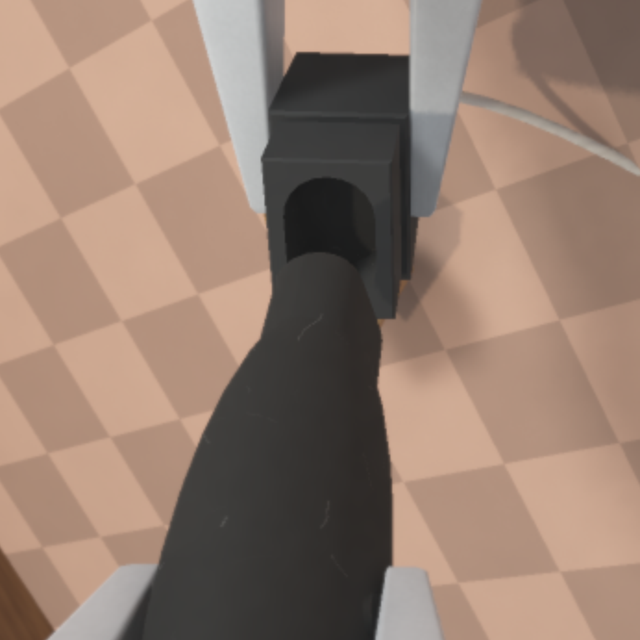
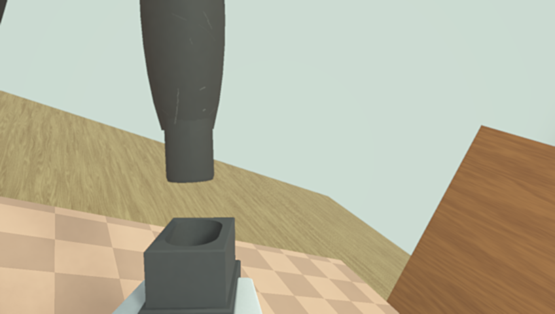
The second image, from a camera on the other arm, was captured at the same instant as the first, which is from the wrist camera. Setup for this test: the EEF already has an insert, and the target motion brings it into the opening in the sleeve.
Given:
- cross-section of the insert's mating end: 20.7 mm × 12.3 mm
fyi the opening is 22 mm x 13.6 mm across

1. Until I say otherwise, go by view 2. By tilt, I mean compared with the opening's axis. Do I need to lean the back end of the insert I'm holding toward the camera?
Yes.

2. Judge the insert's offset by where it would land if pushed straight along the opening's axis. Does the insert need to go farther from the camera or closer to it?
Closer to the camera, by 3 mm.

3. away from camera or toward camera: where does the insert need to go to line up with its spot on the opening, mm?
toward camera, 3 mm

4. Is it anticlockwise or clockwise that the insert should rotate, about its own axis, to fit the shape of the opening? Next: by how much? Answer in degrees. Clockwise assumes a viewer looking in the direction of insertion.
15° clockwise

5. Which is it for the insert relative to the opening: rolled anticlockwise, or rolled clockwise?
Anticlockwise
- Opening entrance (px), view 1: (330, 243)
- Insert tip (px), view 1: (330, 310)
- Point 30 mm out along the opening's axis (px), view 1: (299, 359)
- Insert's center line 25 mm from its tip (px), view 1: (307, 433)
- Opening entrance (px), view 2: (195, 231)
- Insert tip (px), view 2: (189, 178)
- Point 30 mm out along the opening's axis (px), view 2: (192, 119)
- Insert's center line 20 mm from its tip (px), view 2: (186, 103)
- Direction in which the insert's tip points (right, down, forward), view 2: [0.02, 1.00, 0.07]
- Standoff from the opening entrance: 14 mm
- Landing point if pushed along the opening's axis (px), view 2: (191, 228)
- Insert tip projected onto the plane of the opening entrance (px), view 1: (342, 259)

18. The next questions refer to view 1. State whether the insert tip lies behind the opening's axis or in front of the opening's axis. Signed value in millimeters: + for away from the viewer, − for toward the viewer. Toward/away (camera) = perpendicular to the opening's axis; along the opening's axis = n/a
2

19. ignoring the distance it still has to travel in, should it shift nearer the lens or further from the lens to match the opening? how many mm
nearer the lens, 2 mm
